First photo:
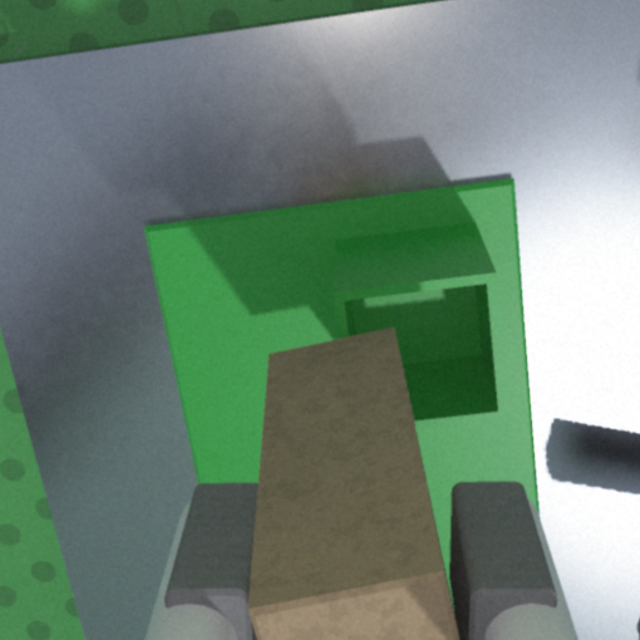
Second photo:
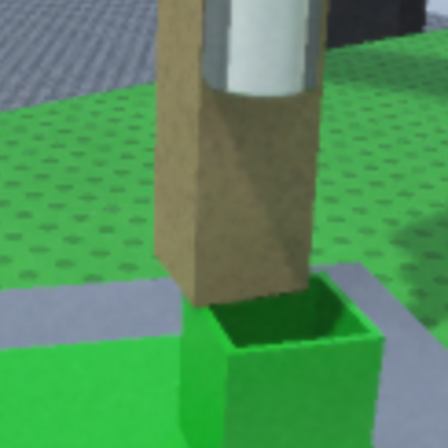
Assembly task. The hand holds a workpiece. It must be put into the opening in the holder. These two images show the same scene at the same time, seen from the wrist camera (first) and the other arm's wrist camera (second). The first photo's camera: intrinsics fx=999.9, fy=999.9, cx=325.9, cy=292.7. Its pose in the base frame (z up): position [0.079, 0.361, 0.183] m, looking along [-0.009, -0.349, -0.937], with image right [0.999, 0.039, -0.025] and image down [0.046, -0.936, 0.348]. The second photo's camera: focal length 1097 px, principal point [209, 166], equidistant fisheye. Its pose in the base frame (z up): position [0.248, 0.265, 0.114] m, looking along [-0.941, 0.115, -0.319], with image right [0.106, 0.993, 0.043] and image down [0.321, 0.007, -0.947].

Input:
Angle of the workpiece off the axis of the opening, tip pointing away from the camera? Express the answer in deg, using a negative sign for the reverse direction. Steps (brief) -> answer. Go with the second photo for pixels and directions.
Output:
Tip at [228, 273]
30 mm back along its center line: [236, 102]
If it were straight, that would be at [238, 99]
The difference has a component of 2.3 px towards the camera
At about 1.67 px/mm, that's 2.3 / 1.67 = 1.4 mm
Its rear end leans asin(1.4 / 30) = 3° that way, so its tip points away from the camera
Answer: 3
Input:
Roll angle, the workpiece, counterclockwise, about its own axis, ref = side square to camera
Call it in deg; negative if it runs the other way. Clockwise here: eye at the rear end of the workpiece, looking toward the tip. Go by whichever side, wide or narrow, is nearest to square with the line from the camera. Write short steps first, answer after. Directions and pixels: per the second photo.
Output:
Across its tip, its midline runs from [175, 281] to [279, 266]
Square to the camera, that would run from [172, 271] to [284, 276]
So it's rolled about 23° counterclockwise
Answer: 23
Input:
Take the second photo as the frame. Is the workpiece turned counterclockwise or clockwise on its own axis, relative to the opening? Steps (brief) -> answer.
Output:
Across its tip, its midline runs from [175, 281] to [279, 266]
Matched to the opening, that would run from [174, 279] to [281, 268]
So it's rolled about 5° counterclockwise
Answer: Counterclockwise
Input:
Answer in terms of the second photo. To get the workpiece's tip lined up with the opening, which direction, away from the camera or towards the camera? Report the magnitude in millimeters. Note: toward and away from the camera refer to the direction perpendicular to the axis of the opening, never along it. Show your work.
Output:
The second photo: tip at [228, 273], opening at [280, 309]
The first photo: tip at [344, 394], opening at [422, 357]
Let g be the gap along the axis, d the offset away from the second photo's camera, and s the offset to the right in the second photo
s ≈ -8.8 mm
In the second photo it looks 5.2 mm out along the axis: 0.9 g + 0.43 d + 0.01 s = 5.2
In the first photo it looks -13.2 mm across the axis (right is positive): -0.92 d + 0.38 s = -13.2
Solving: g = 0.8 mm, d = 10.7 mm
Answer: Towards, 10.7 mm
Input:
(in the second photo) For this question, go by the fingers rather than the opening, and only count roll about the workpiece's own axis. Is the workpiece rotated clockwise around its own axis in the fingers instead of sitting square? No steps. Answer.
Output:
No
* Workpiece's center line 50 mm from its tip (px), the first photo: [360, 597]
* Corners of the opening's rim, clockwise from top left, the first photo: [344, 301], [486, 283], [498, 411], [362, 427]
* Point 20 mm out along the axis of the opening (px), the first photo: [432, 416]
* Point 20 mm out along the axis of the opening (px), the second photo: [289, 190]
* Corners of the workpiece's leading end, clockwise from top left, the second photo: [157, 257], [258, 243], [303, 290], [195, 307]
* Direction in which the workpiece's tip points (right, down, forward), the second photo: [-0.03, 0.93, 0.36]
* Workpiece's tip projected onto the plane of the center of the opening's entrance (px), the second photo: [228, 278]
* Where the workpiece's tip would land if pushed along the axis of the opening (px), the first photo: [344, 392]
